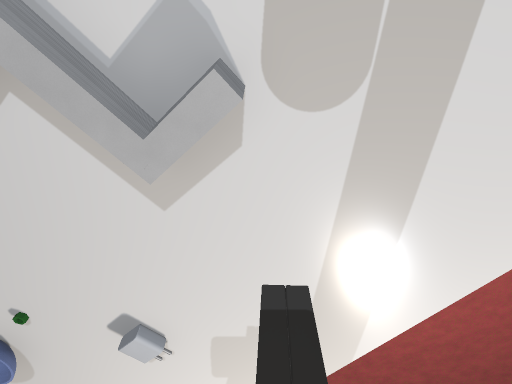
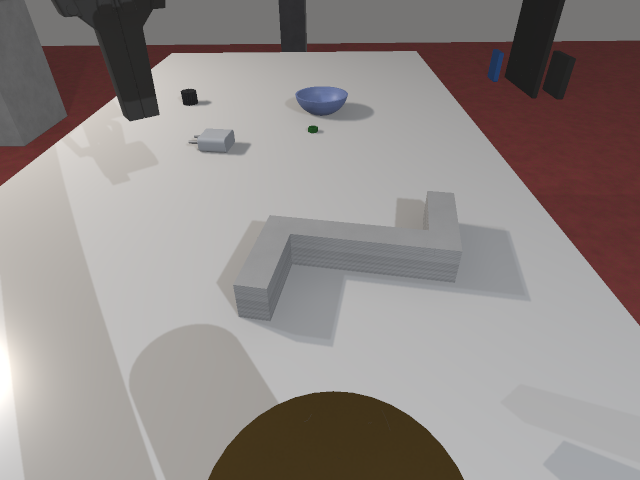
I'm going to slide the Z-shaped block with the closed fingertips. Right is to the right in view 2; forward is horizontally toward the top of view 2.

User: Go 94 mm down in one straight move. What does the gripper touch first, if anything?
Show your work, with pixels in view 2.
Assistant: Path of the gripper's tip: (141, 115) to (176, 244)
Height above the table: 148 mm to 54 mm
Nothing is in the way.
Answer: Nothing
